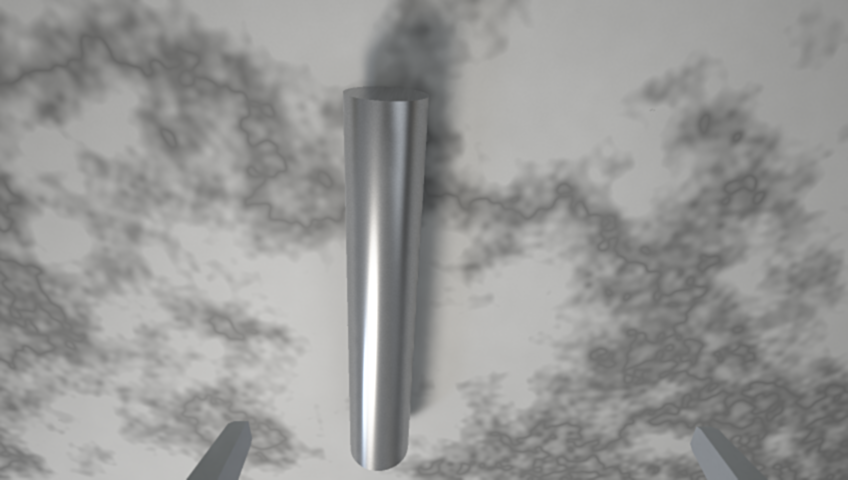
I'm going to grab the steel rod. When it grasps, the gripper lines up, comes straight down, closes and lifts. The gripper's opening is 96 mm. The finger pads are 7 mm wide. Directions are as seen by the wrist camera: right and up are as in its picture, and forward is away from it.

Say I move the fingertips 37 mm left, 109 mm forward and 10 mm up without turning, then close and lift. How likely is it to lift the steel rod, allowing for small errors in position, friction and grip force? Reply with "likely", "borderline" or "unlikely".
likely

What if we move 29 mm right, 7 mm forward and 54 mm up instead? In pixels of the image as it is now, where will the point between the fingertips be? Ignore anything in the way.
(591, 188)
